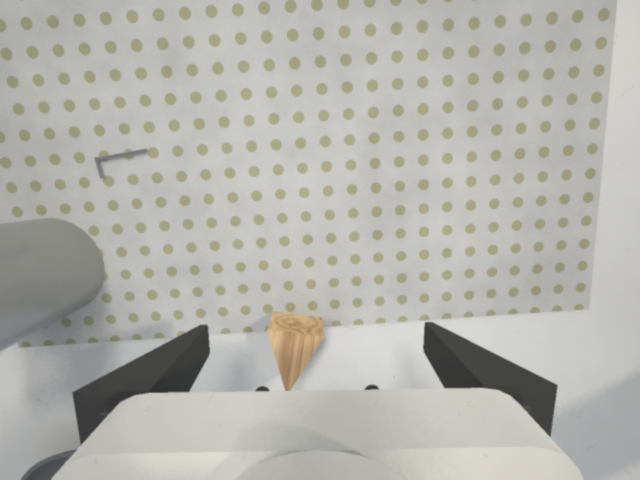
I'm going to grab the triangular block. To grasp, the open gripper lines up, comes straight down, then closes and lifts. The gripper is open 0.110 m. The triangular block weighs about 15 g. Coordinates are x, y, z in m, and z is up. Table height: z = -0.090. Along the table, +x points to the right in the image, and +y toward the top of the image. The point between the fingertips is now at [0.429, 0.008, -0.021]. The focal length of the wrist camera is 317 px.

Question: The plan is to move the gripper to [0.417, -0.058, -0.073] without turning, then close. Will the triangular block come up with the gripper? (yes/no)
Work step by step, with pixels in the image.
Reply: Open fingertips: [221, 391] and [376, 388]
Their height above the table: 0.017 m
Way in: clear.
The fingers overlap it by 0.013 m from their tips.
Width at the pads: 0.002 m
Once gripped, the pads press on it about 20° from head-on.
Weight: about 15 g
Center of mass: [294, 343], 0.029 m horizontally from the middle of where it's gripped
The pads can hold that.
Answer: yes

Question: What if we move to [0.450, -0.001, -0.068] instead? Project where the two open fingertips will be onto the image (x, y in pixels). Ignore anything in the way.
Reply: [265, 318] and [431, 316]
